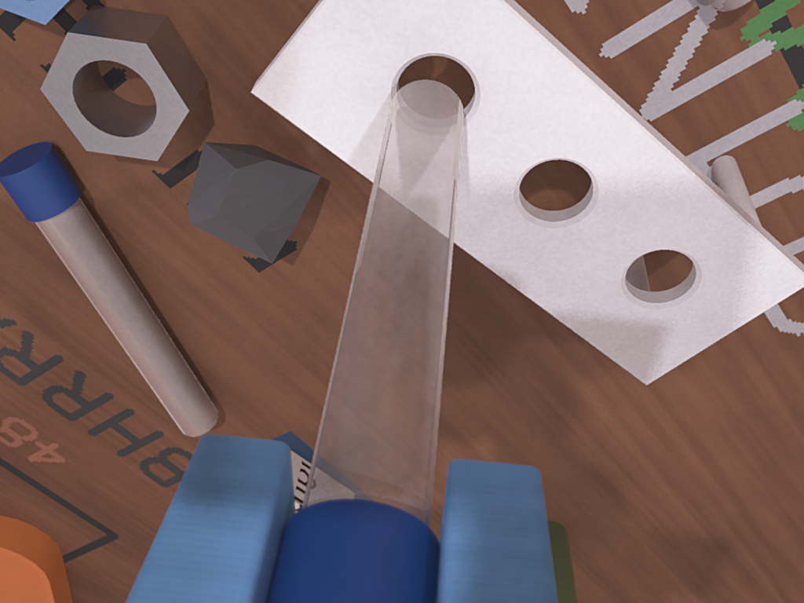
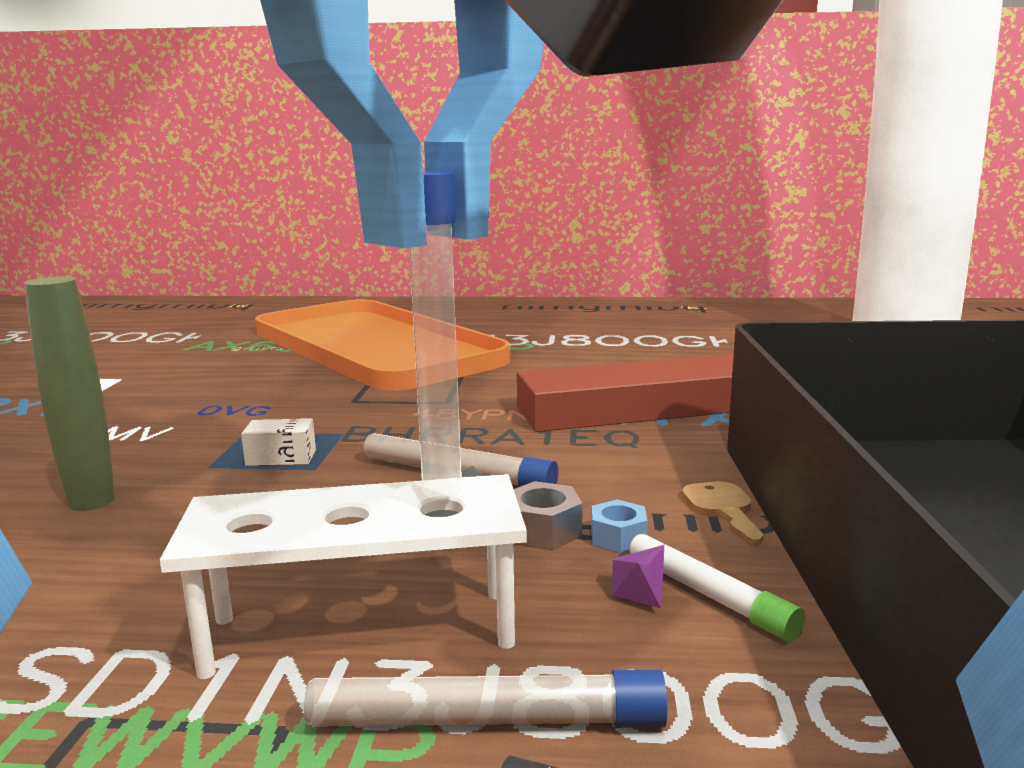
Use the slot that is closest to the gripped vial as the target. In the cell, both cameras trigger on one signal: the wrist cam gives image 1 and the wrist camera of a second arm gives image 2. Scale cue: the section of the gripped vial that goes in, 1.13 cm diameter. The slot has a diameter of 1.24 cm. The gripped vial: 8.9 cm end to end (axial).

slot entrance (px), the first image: (435, 95)
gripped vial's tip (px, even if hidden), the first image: (427, 111)
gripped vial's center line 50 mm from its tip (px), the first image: (393, 334)
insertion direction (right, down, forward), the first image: [0.09, -0.65, 0.75]
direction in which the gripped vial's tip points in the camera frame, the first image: [0.09, -0.66, 0.75]
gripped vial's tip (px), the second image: (442, 491)
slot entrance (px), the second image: (441, 506)
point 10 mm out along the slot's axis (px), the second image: (439, 474)
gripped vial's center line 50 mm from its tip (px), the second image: (434, 321)
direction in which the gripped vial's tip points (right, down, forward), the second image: [0.01, 0.95, 0.30]
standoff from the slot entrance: 4.3 mm
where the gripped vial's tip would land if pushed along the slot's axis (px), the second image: (442, 504)
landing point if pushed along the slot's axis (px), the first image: (428, 97)
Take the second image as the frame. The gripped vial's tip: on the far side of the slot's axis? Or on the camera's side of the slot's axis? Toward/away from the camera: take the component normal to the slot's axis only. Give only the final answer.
far side
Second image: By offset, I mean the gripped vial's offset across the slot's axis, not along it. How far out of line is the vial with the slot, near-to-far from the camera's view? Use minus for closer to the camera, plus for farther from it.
+1.0 mm
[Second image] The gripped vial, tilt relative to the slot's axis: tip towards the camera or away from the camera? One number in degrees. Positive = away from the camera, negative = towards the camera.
0
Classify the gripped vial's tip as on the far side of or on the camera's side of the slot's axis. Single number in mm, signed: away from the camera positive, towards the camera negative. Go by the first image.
0.5
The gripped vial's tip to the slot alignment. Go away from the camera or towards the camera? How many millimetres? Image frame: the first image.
towards, 0.5 mm
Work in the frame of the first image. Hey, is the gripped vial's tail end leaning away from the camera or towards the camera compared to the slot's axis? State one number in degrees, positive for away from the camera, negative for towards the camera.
0
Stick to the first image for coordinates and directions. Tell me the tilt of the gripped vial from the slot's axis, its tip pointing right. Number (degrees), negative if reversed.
0
